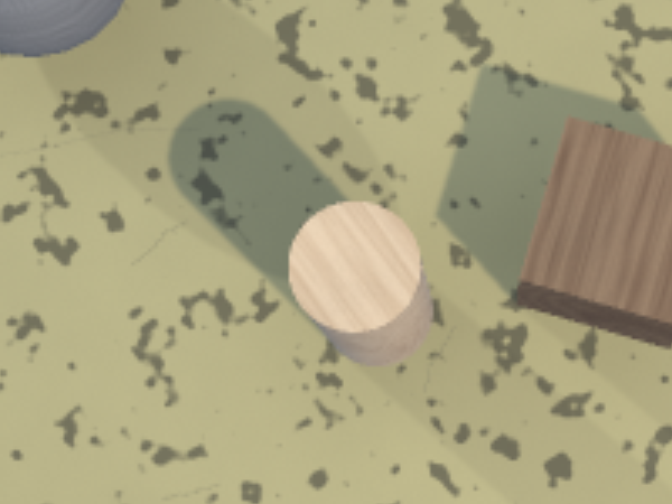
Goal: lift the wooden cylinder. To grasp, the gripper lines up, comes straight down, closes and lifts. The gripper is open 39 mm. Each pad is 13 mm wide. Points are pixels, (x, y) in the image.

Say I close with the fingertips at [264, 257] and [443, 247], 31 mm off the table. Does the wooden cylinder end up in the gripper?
Yes
